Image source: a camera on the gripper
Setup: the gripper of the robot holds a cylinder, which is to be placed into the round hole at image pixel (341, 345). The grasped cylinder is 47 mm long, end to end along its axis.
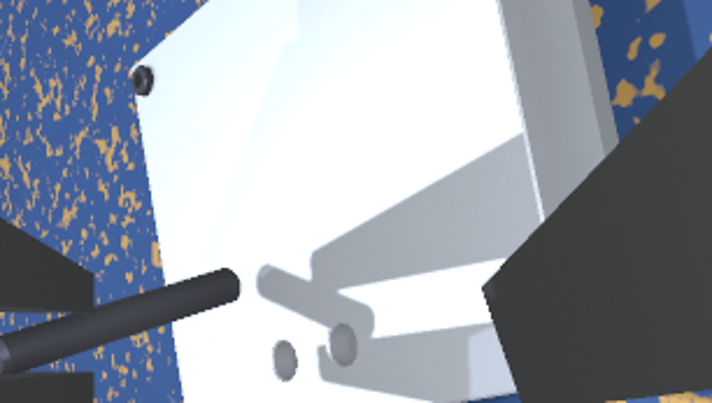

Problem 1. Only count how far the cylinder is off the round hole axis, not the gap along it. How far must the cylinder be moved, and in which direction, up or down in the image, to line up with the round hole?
12.1 mm down
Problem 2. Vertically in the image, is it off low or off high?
High
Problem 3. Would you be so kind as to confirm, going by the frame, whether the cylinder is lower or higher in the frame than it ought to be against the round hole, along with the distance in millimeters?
Higher, 12.1 mm
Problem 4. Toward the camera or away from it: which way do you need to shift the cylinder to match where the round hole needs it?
Toward
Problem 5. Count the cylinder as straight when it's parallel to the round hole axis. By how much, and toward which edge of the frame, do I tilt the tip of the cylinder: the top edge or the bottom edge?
13° toward the bottom edge
